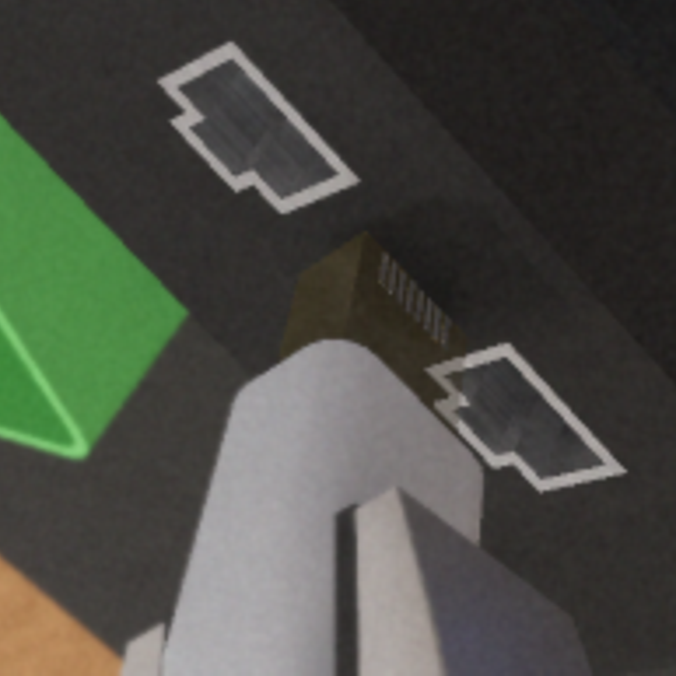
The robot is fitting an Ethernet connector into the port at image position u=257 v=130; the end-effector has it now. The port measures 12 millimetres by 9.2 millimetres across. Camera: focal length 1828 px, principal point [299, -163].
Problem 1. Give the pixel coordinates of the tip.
[383, 303]
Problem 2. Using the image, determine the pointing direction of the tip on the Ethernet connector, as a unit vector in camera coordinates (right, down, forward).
[0.15, -0.38, 0.91]
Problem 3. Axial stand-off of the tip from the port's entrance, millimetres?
2.6 mm
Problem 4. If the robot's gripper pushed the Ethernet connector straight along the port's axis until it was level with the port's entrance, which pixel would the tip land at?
[397, 278]
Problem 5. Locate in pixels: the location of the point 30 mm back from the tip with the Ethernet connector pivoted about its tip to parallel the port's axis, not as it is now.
[196, 652]
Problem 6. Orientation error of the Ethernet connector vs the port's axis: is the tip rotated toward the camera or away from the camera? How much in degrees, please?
Away, 19 degrees
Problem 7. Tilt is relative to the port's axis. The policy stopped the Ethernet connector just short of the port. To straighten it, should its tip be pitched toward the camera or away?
Its tip should be pitched toward the camera.
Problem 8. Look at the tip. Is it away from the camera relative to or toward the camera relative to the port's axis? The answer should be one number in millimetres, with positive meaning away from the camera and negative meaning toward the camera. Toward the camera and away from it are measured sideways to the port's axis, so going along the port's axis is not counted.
6.2
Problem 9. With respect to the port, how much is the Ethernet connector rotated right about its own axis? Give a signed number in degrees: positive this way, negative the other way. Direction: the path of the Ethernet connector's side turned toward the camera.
0
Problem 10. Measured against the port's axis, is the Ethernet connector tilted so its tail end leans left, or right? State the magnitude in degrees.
Right, 10 degrees
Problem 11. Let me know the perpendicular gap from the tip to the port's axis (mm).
15.9 mm
